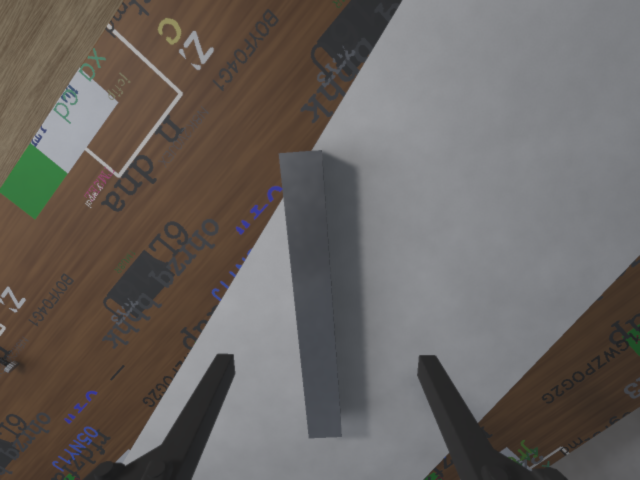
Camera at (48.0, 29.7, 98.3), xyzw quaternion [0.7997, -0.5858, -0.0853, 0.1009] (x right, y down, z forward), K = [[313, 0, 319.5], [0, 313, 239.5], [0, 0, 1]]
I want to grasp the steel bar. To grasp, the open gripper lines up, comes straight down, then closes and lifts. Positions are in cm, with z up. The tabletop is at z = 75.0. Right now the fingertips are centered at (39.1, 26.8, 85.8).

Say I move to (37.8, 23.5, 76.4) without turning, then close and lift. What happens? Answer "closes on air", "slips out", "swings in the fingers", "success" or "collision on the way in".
collision on the way in

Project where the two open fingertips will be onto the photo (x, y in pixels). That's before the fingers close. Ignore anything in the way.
(306, 310) and (417, 311)

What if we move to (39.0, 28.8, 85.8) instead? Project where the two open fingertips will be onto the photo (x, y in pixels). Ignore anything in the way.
(192, 353) and (376, 354)

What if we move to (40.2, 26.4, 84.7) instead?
(255, 334) and (428, 335)

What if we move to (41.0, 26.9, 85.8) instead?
(243, 327) and (433, 328)

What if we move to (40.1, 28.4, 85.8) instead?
(206, 335) and (394, 337)

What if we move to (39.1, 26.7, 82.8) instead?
(252, 330) and (405, 330)

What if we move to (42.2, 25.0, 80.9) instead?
(299, 276) and (443, 276)
